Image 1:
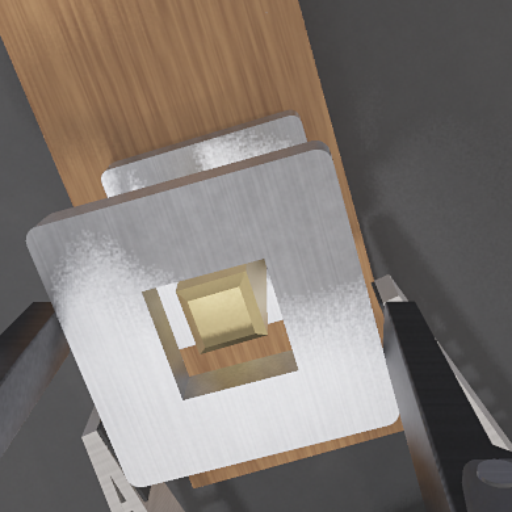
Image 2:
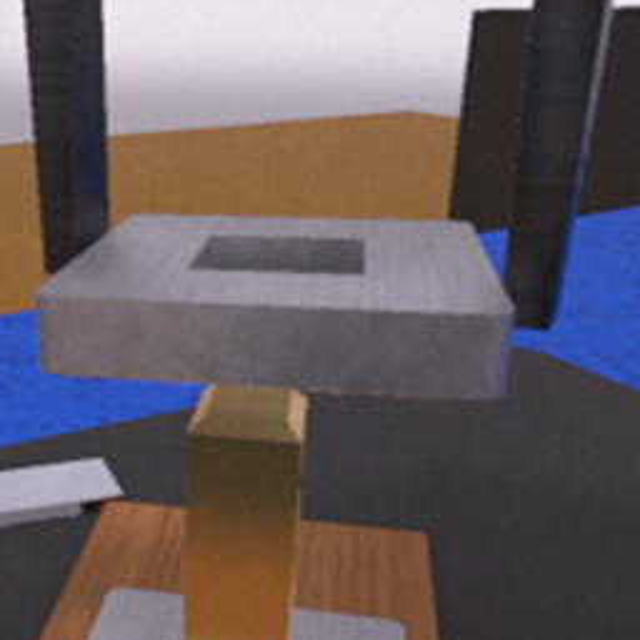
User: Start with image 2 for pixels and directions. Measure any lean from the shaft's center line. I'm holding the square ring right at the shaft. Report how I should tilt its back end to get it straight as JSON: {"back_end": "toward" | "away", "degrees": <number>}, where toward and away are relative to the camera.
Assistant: {"back_end": "toward", "degrees": 2}
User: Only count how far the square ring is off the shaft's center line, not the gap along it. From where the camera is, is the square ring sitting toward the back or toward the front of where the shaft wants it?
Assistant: back
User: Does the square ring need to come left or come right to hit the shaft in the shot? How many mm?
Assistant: Left, 3 mm
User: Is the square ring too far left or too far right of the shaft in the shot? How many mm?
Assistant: Right, 3 mm
